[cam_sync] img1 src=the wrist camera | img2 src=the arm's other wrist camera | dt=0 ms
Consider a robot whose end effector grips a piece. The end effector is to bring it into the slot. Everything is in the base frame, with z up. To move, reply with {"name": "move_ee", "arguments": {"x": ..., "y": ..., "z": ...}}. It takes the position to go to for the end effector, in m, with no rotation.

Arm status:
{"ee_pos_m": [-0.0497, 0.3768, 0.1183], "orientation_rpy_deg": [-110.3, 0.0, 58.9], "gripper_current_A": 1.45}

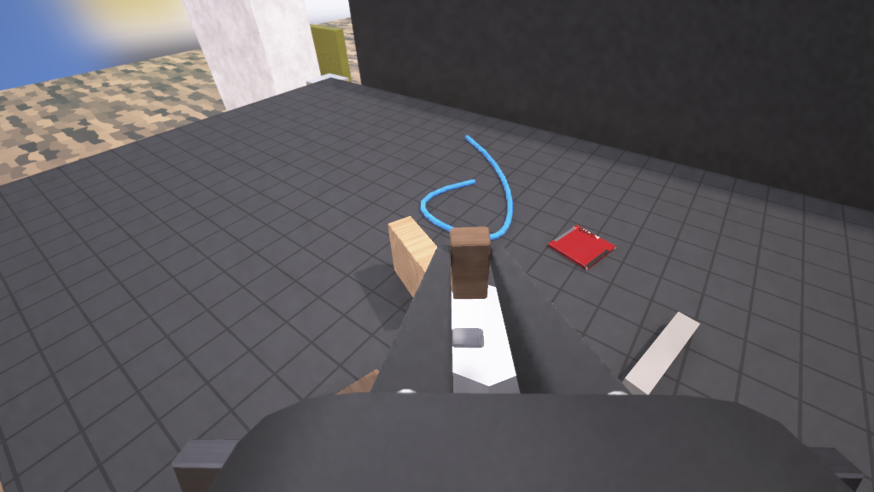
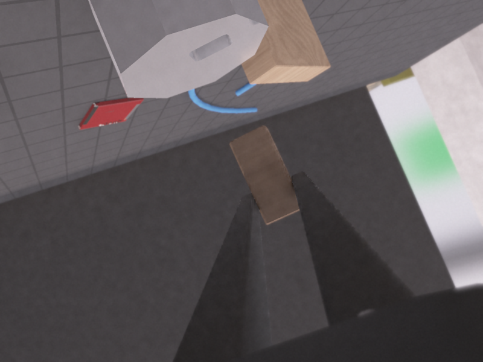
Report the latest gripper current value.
1.45 A

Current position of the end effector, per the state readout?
[-0.0497, 0.3768, 0.1183]
